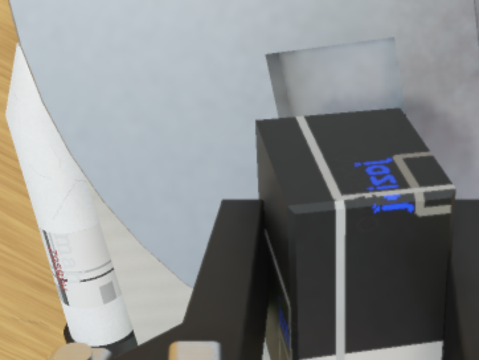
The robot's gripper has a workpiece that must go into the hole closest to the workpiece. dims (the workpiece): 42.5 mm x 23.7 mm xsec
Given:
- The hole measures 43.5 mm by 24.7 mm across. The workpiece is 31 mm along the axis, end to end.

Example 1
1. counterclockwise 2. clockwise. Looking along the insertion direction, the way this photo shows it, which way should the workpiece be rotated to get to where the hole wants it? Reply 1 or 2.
1
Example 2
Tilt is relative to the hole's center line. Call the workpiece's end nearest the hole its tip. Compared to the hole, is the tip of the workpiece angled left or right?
Left.
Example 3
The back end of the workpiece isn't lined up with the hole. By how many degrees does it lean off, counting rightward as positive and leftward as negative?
+19°
